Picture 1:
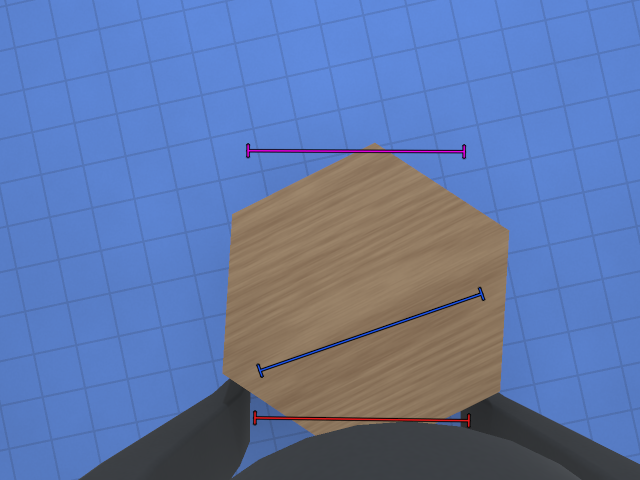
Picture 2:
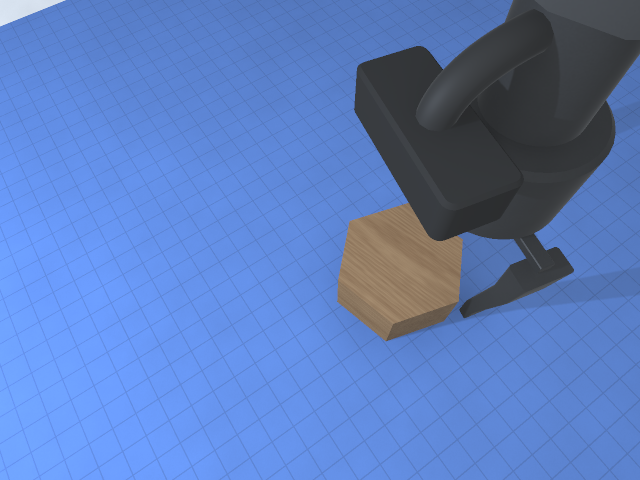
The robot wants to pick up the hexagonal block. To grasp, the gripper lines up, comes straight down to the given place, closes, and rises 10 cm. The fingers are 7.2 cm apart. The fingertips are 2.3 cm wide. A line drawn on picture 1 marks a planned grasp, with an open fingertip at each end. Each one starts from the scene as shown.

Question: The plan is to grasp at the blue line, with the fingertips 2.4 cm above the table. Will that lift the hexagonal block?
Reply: No

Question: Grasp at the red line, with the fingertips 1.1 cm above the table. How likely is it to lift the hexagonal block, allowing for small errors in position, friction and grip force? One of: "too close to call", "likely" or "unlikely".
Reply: unlikely
